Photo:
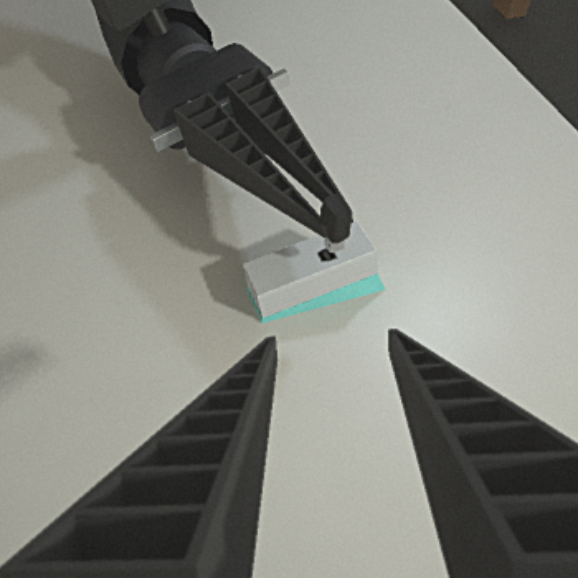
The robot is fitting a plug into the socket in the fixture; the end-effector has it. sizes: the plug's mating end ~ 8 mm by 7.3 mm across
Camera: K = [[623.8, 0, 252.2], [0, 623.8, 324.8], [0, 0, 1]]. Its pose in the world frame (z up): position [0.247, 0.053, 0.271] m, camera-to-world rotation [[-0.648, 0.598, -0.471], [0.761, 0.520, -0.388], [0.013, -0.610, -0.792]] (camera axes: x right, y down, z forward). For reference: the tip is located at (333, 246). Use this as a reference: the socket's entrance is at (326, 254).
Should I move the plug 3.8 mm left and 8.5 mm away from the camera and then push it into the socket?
No. Tilt the plug's tail end 5 degrees left and 6 degrees away from the camera, pivoting on its tip. Turn it 9 degrees clockwise, as seen from its tail end. Then make that move, and push it straight in.
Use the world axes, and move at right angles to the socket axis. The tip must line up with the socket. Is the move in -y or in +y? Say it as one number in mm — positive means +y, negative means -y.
-8.3
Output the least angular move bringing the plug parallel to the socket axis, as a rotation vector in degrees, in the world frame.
[7, -1, -1]
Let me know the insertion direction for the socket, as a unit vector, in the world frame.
[-0.16, 0.09, -0.98]
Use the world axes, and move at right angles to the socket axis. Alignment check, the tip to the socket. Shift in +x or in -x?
-x
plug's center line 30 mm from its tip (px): (336, 207)
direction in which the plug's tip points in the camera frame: [0.07, 0.48, 0.88]
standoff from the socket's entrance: 16.2 mm
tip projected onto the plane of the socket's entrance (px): (335, 266)
